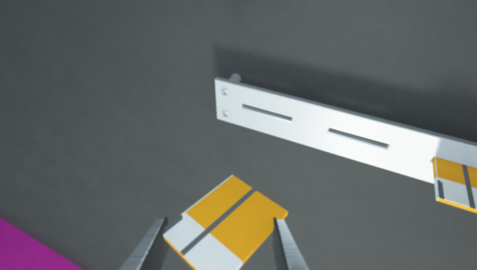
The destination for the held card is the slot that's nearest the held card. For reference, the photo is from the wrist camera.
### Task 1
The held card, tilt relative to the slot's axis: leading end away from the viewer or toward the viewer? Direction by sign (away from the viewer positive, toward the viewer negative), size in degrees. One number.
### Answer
+4
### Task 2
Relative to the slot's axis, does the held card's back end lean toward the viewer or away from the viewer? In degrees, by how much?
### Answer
toward, 4 degrees
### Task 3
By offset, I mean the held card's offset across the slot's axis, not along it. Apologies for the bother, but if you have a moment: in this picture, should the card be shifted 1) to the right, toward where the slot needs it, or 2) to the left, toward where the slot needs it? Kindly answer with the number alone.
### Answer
2
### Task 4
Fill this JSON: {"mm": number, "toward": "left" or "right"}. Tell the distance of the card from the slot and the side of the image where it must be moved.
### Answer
{"mm": 11.1, "toward": "left"}
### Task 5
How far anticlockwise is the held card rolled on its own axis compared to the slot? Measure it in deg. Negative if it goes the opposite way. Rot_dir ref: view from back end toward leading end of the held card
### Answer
+4
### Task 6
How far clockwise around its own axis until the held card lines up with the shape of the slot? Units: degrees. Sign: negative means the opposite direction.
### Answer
+4
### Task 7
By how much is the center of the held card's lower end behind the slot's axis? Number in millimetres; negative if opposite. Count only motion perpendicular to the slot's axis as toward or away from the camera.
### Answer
-4.4
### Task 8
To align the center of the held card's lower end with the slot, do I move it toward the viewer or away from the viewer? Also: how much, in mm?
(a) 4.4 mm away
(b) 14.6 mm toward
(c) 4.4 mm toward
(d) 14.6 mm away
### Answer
a
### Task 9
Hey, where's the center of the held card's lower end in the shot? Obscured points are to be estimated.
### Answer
(258, 193)
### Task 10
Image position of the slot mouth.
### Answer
(265, 113)
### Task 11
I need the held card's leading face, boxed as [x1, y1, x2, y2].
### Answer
[232, 174, 288, 215]
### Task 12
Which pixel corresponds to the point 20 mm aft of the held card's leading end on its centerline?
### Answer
(217, 231)
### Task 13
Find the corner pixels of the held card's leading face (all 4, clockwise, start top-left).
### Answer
(232, 174), (288, 211), (287, 215), (232, 178)
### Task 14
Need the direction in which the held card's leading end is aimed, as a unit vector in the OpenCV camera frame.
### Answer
[0.66, -0.43, 0.61]
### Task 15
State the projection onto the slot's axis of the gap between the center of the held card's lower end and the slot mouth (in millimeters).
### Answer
43.0 mm
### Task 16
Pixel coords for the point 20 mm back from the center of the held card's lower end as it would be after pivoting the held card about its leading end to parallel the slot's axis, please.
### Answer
(235, 247)
